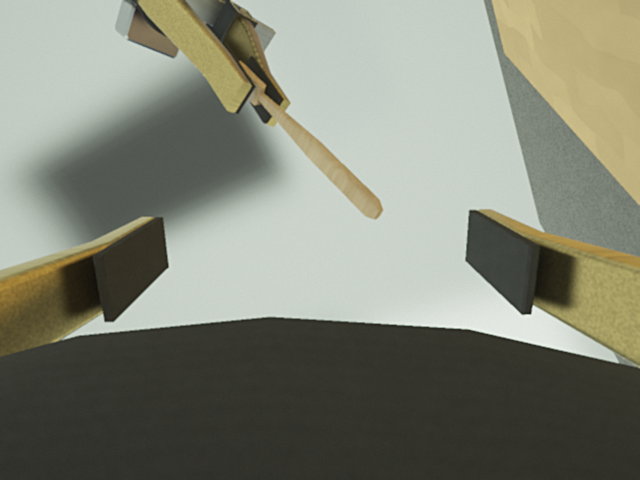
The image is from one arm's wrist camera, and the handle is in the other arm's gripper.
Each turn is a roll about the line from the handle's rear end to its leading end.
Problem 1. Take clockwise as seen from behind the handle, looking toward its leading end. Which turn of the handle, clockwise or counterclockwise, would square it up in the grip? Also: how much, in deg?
Counterclockwise, 18°

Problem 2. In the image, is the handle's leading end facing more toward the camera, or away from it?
Toward

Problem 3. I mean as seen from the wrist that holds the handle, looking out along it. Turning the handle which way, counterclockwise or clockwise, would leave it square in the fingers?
Counterclockwise

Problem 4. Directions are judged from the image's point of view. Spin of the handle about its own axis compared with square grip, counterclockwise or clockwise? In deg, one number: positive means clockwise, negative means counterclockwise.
-18

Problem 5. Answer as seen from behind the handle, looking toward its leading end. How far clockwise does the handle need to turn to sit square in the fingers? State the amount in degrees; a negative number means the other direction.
-18
